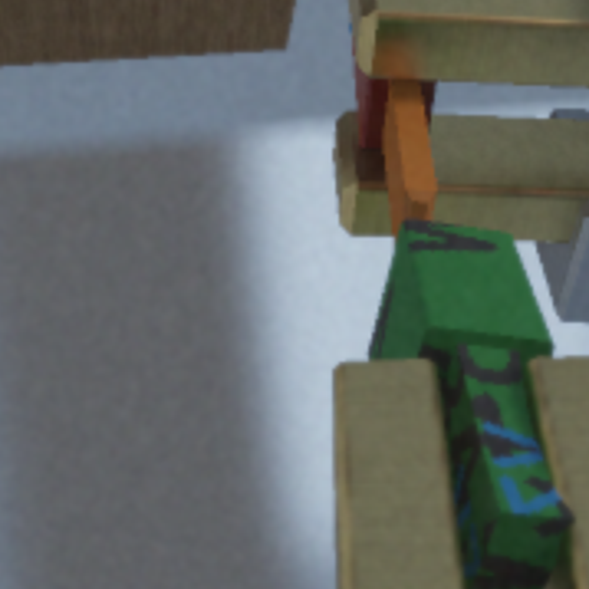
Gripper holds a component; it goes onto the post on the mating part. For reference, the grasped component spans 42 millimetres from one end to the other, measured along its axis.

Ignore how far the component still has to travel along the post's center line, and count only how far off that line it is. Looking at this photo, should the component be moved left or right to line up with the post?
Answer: It should be moved left.
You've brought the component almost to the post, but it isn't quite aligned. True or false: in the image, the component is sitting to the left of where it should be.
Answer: False
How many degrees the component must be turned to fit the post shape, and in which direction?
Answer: 6° counterclockwise
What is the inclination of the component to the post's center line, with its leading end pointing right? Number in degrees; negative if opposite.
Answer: -3
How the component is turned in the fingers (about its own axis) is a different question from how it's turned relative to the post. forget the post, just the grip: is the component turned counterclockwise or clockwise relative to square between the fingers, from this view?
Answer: clockwise
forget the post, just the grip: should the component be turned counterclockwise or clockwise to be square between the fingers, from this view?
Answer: counterclockwise
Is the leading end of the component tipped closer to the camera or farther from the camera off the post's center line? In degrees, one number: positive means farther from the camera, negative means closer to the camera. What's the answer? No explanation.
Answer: +7
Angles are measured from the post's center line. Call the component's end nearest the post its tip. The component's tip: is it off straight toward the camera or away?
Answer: Away, by 7°.
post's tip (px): (415, 229)
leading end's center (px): (437, 296)
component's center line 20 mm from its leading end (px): (465, 410)
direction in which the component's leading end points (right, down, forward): [-0.04, -0.61, 0.79]
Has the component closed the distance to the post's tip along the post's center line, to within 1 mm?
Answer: no
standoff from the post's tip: 12 mm
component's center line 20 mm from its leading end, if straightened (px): (456, 431)
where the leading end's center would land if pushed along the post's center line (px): (428, 231)
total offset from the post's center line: 1 mm
